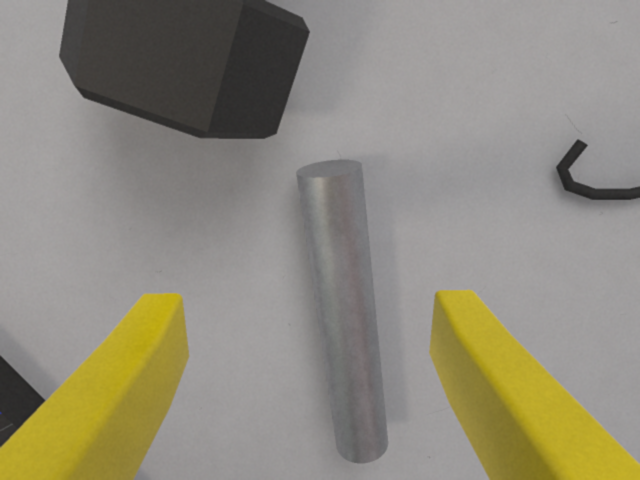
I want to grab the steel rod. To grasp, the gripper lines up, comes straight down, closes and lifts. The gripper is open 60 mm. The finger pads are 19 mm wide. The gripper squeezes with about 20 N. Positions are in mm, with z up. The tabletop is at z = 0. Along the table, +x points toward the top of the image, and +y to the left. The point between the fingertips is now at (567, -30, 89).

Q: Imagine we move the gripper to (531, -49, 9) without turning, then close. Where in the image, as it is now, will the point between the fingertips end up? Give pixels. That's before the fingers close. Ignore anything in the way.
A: (354, 299)

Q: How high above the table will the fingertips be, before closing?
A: 9 mm

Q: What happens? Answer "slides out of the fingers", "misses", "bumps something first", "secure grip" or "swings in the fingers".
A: secure grip
